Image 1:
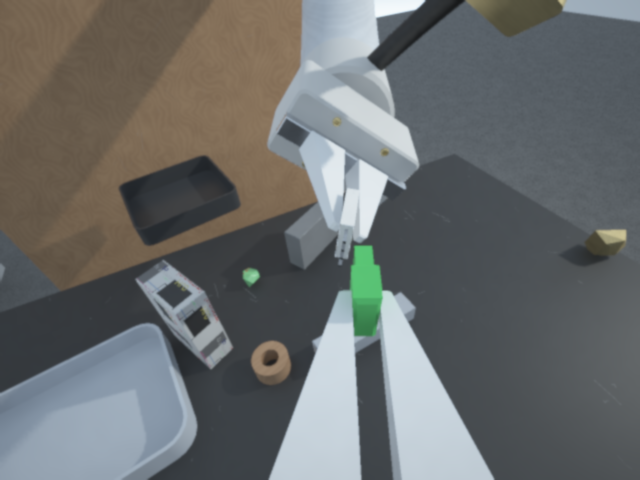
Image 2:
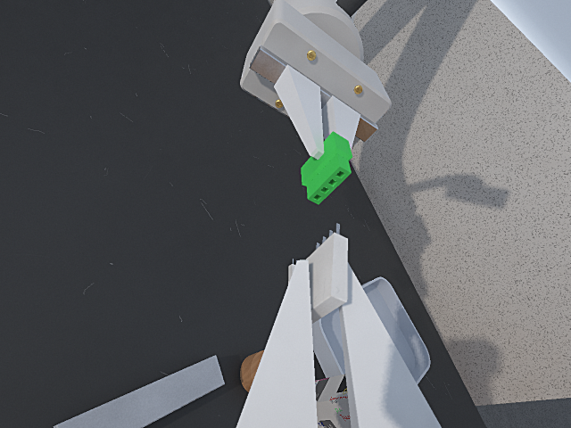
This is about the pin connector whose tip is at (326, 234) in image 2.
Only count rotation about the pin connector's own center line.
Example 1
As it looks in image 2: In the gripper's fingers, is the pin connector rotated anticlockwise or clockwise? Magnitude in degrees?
clockwise, 28.5°
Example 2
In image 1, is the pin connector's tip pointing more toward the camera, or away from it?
toward
